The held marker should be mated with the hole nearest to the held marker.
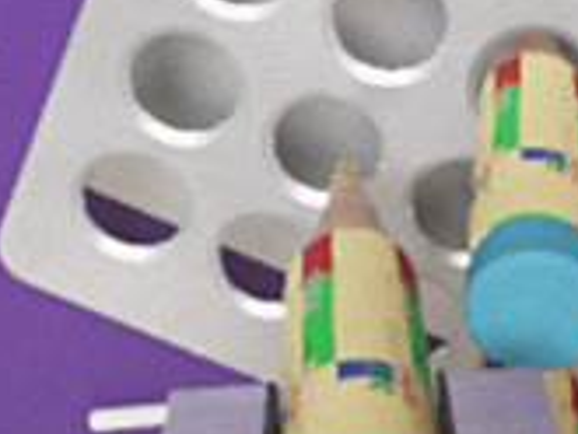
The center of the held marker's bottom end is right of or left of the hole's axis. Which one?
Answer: Right
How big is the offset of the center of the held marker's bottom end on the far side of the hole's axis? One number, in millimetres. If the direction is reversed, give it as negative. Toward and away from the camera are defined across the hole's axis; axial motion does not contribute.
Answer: -3.4
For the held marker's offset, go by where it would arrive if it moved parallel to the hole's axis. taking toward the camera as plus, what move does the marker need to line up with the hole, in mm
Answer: -3.4 mm
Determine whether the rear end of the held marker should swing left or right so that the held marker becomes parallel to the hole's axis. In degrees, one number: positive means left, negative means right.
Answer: 7
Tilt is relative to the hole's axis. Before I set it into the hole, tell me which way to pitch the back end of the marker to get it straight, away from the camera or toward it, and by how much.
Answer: Away from the camera by 8°
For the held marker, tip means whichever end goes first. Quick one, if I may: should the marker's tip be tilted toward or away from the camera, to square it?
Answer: Toward
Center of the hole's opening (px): [326, 149]
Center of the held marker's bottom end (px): [345, 162]
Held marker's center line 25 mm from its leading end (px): [349, 231]
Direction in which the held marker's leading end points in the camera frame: [-0.07, -0.29, 0.95]
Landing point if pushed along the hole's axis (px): [352, 139]
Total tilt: 11°
